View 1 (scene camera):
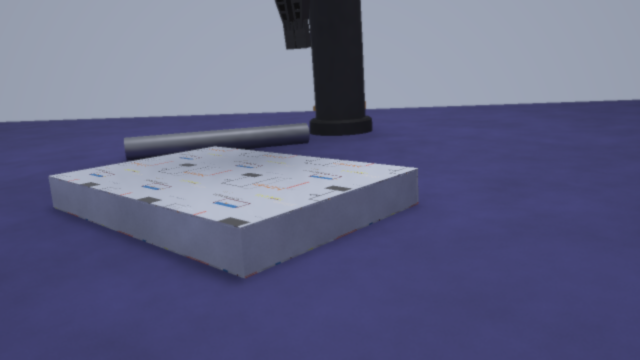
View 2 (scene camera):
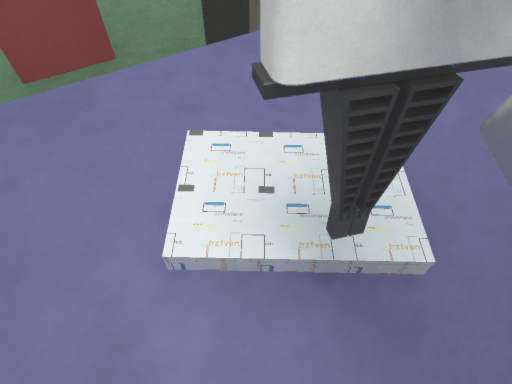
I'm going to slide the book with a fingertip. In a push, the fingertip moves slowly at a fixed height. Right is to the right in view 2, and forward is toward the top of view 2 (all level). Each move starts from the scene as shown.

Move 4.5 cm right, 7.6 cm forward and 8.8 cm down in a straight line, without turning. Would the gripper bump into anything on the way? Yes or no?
Yes

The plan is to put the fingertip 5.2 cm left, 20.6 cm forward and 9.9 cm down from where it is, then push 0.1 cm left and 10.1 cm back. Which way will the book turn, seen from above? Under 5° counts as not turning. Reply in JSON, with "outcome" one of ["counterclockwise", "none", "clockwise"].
{"outcome": "counterclockwise"}

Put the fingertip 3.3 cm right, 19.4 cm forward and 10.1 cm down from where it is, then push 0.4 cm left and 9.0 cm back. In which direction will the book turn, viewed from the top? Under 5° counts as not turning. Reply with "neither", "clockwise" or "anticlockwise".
clockwise

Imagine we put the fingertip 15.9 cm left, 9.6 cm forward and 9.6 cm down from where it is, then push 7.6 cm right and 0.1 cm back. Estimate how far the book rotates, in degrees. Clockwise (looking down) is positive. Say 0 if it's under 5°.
0

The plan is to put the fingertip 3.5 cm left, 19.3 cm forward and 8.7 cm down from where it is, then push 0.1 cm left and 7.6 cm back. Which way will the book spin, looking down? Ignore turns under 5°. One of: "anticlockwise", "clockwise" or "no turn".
anticlockwise

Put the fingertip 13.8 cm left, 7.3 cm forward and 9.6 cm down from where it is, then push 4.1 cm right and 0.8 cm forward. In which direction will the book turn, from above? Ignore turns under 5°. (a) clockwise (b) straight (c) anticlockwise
b

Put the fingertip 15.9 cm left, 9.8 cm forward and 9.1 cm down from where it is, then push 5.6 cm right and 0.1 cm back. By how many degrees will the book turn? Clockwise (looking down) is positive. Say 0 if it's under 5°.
0

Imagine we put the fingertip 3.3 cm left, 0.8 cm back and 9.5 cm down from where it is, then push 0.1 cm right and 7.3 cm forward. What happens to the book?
It slides, and turns clockwise by about 5° (seen from above).

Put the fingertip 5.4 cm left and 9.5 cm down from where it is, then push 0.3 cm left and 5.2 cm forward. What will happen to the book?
It slides, and turns clockwise by about 10° (seen from above).

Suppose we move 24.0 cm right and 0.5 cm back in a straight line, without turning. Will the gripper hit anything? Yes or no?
No
